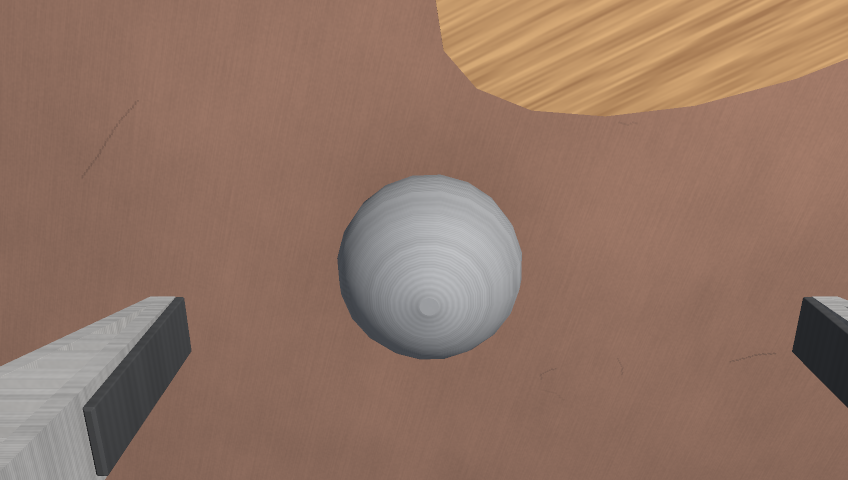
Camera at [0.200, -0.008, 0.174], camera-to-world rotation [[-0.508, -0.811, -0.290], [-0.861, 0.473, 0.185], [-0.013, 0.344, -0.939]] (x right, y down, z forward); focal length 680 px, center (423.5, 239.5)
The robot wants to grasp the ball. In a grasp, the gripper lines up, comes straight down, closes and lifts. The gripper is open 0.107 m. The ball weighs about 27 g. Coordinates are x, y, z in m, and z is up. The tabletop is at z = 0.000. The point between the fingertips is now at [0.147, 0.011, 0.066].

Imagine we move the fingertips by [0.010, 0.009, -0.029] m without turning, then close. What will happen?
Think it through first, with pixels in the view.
Open fingertips: [171, 245] and [671, 244]
Their height above the table: 0.038 m
Way in: clear.
The fingers overlap it by 0.005 m from their tips.
They meet a corner or a slope.
That's too steep for friction to hold.
Answer: It slips out of the fingers as they lift.

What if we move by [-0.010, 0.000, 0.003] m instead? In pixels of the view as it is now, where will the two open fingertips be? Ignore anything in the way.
[217, 375] and [824, 376]

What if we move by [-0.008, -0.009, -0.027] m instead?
[286, 274] and [785, 274]

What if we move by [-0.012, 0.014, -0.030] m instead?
[217, 329] and [689, 329]

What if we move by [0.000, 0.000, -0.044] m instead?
[251, 238] and [702, 237]

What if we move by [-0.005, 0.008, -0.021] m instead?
[207, 315] and [720, 315]

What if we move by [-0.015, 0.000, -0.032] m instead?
[275, 309] and [748, 309]
